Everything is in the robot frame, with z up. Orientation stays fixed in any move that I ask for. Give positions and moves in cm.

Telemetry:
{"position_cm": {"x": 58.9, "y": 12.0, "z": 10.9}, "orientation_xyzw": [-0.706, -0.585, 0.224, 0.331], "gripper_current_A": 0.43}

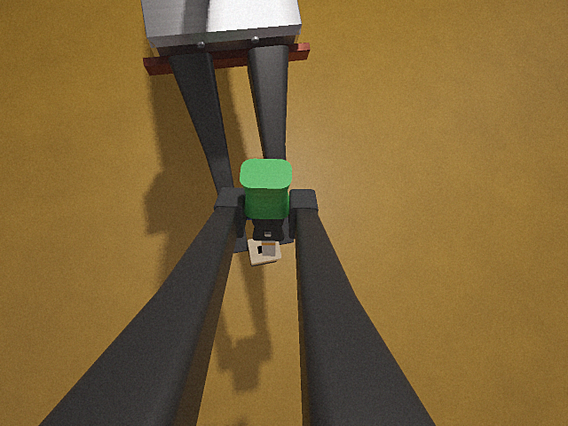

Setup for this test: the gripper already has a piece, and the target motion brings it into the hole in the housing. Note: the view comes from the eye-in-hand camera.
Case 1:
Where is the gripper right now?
{"x": 58.9, "y": 12.0, "z": 10.9}
